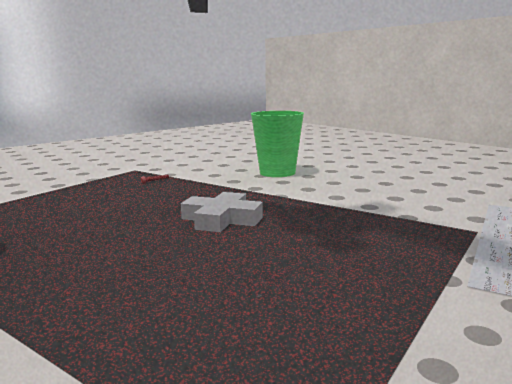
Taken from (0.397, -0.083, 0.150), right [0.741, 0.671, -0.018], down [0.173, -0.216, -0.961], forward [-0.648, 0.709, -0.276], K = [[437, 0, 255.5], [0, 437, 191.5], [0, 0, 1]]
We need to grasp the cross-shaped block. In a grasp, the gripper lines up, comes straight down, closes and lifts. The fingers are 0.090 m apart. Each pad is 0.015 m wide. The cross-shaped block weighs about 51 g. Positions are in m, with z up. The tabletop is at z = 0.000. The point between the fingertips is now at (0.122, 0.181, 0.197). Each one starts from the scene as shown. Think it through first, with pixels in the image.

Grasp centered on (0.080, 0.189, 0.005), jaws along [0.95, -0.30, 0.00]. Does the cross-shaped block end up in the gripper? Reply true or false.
Open fingertips: (189, 205) and (226, 230)
Their height above the table: 0.005 m
Way in: clear.
The fingers overlap it by 0.011 m from their tips.
Width at the pads: 0.072 m
Once gripped, the pads press on it head-on.
Weight: about 51 g
Center of mass: (221, 210), 0.018 m horizontally from the middle of where it's gripped
The pads can hold that.
Answer: true

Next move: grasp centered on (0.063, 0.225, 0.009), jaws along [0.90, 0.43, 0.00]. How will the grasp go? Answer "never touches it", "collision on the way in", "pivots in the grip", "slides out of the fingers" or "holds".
Open fingertips: (182, 199) and (260, 204)
Their height above the table: 0.009 m
Way in: clear.
The fingers overlap it by 0.008 m from their tips.
Width at the pads: 0.028 m
Once gripped, the pads press on it head-on.
Weight: about 51 g
Center of mass: (221, 210), 0.026 m horizontally from the middle of where it's gripped
The pads can hold that.
Answer: holds
